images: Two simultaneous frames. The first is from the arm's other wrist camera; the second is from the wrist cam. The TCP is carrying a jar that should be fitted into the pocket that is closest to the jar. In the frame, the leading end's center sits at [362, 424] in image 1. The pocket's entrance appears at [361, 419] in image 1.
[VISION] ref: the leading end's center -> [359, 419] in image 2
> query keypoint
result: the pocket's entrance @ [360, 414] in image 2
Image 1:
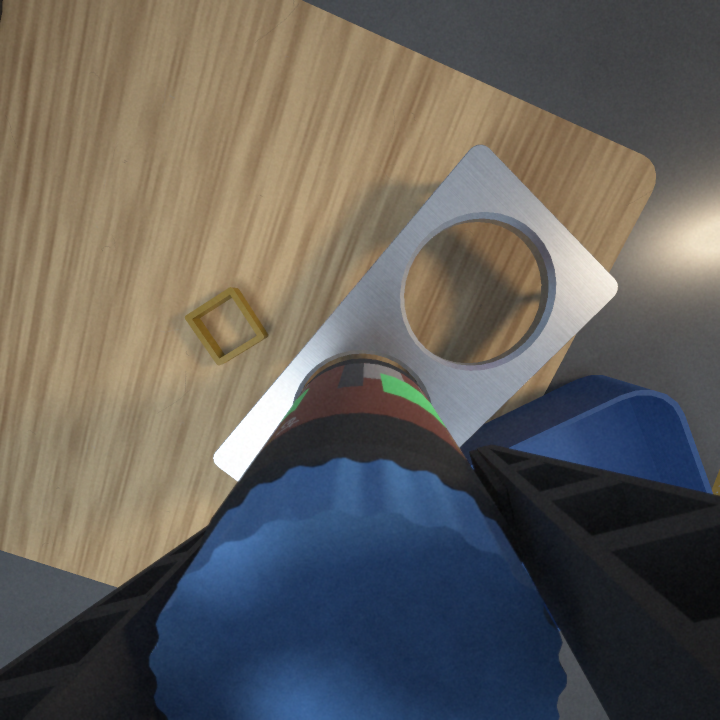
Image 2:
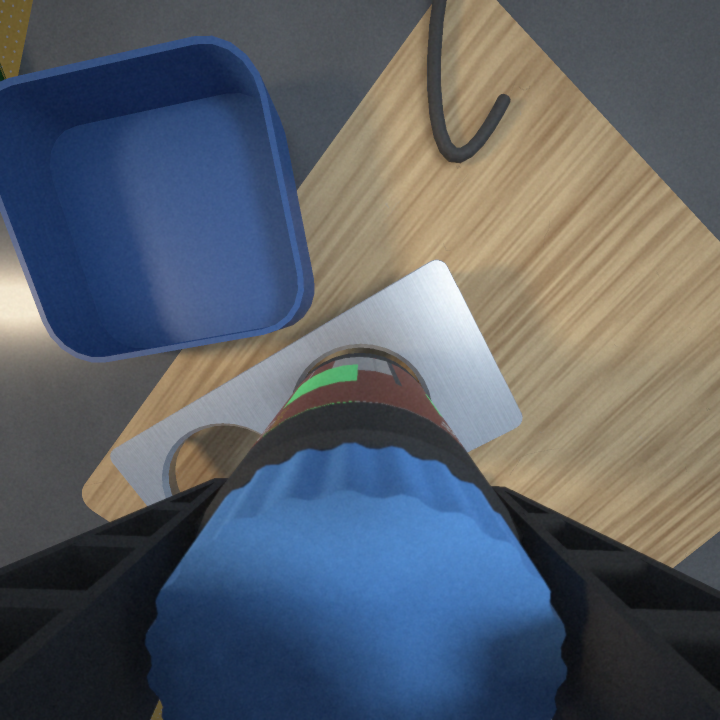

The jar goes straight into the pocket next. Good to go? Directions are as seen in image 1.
Yes. It's lined up and straight, so guide it straight in.

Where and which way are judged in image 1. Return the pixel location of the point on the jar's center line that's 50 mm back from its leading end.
[360, 497]

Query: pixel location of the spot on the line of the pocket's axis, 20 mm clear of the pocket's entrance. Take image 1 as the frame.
[361, 439]

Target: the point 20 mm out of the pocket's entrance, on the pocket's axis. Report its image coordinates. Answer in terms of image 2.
[360, 432]

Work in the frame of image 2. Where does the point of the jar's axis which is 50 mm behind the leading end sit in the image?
[358, 490]

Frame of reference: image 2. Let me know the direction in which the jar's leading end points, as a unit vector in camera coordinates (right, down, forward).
[0.01, -0.19, 0.98]

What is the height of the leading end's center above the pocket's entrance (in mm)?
6.2 mm

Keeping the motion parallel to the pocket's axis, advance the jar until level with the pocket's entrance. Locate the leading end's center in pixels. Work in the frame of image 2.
[360, 414]

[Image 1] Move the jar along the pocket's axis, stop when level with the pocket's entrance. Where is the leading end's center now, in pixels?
[362, 419]

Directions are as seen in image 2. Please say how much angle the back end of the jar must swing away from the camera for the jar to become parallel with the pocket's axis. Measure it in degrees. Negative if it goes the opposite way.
0
